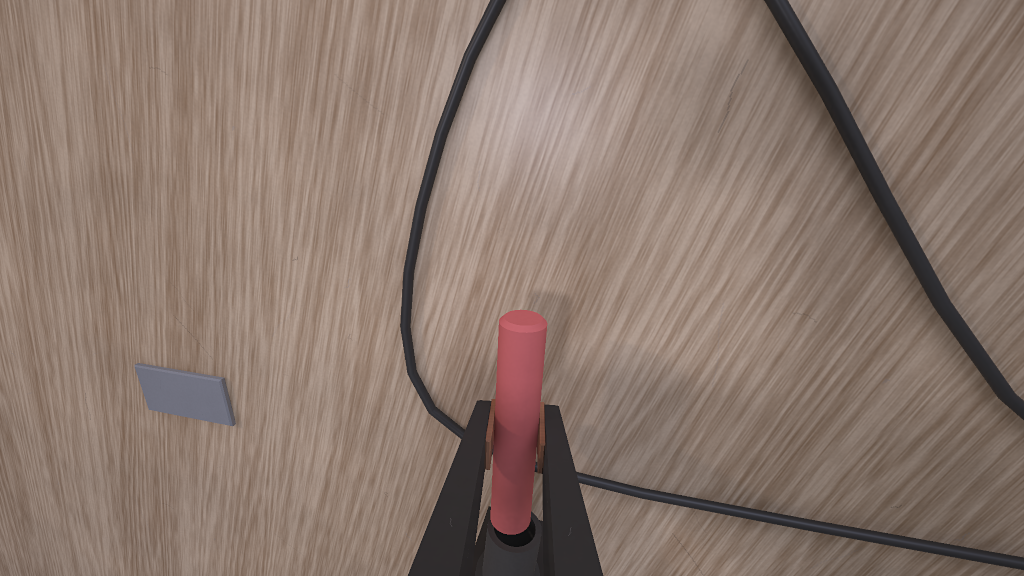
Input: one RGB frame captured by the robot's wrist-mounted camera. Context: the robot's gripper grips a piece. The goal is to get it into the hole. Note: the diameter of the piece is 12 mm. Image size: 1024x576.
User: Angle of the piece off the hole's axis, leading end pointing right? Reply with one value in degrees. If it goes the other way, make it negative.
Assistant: 3.5
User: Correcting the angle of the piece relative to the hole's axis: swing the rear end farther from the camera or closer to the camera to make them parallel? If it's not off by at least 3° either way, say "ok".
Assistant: ok
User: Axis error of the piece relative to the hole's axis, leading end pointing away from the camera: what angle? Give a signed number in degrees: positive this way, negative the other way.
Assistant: -1.4
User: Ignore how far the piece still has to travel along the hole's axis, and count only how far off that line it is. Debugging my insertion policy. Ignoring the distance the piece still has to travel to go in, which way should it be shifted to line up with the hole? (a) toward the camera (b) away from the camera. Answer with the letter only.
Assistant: a
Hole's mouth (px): (514, 527)
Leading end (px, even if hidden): (510, 520)
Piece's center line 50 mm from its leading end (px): (519, 375)
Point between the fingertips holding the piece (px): (517, 413)
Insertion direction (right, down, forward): [-0.11, 0.92, 0.38]
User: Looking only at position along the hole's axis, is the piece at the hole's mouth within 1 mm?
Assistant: Yes
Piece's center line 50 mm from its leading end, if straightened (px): (530, 380)
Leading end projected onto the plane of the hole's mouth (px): (510, 521)
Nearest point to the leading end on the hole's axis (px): (514, 526)
